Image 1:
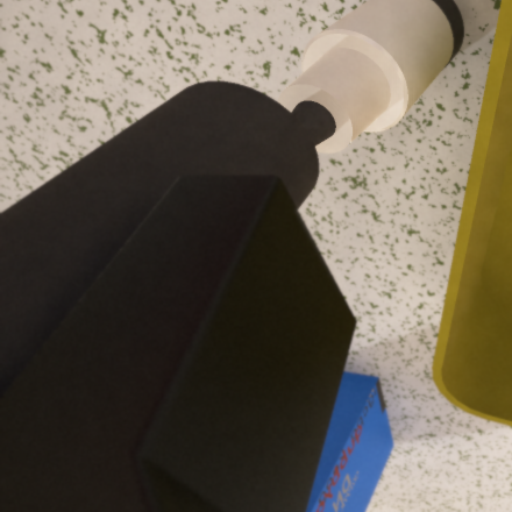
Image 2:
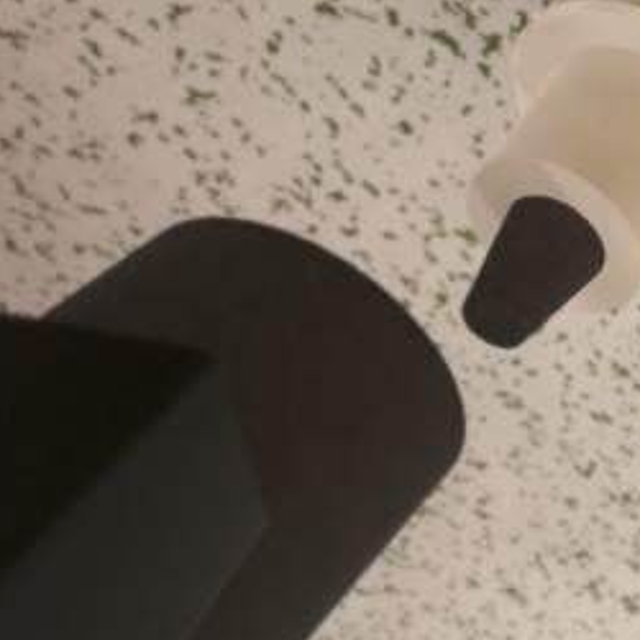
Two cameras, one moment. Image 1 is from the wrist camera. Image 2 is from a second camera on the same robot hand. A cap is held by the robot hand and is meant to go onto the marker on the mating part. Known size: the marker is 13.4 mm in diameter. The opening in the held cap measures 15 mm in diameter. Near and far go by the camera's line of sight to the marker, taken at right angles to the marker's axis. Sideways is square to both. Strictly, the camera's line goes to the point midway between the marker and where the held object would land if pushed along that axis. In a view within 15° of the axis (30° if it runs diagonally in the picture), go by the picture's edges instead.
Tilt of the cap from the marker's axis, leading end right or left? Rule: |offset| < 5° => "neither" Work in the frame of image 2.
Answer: neither

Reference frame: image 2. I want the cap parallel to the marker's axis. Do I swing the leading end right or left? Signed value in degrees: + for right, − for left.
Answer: -3.9

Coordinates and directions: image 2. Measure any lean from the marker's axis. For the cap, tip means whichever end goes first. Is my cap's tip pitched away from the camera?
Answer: Yes.

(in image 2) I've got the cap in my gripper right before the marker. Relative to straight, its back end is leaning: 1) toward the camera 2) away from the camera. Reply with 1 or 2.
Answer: 1

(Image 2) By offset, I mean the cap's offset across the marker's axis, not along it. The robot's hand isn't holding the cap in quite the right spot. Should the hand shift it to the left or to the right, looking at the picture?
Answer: It should shift it to the right.

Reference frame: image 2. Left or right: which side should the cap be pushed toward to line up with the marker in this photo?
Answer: right

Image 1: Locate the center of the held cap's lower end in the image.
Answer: (246,148)

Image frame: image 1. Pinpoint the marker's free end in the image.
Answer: (283,148)

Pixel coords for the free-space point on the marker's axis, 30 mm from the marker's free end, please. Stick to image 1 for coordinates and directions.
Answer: (130,288)

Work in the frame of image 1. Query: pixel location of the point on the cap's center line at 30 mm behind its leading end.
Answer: (69,318)

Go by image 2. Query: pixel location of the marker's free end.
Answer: (493,323)

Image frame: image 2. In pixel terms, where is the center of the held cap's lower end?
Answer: (309,364)

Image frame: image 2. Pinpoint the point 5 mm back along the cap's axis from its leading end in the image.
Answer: (253,416)

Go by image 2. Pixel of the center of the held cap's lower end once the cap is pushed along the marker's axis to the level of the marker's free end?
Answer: (396,265)

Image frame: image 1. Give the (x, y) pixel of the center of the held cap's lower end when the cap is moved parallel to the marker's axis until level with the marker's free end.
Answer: (287,114)

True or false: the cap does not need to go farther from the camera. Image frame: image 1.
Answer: False
